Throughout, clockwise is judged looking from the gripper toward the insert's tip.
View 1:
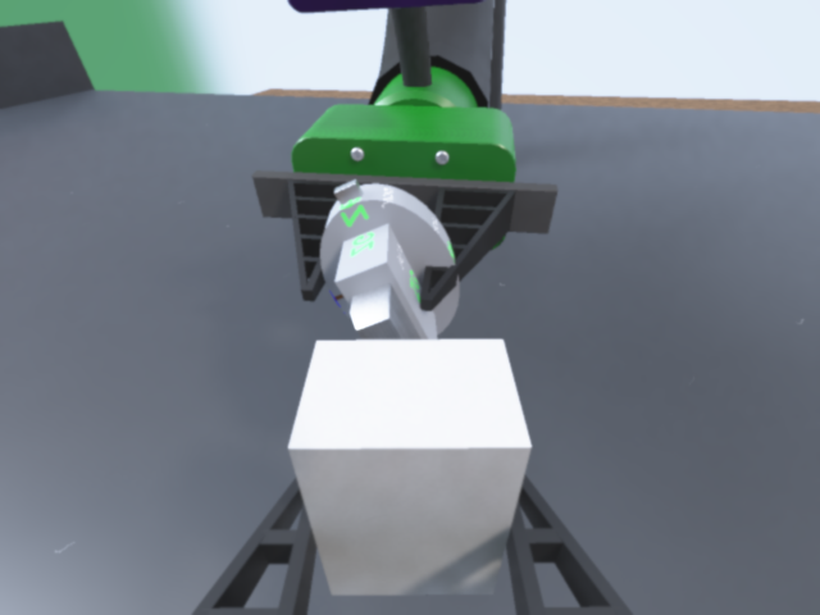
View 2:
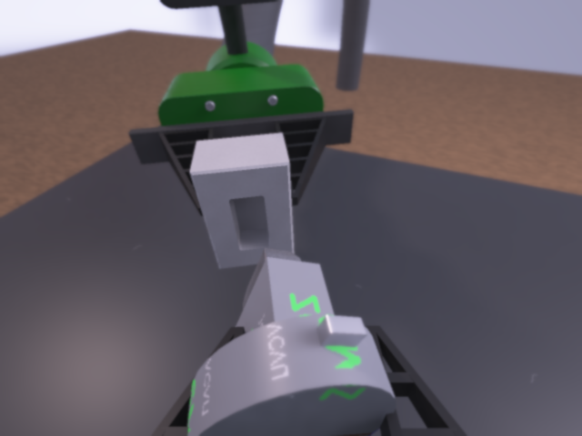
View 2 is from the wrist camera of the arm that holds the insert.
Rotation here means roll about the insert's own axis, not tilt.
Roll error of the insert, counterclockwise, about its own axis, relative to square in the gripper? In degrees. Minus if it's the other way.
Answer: -23

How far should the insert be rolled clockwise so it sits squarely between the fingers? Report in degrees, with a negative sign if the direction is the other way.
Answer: -23
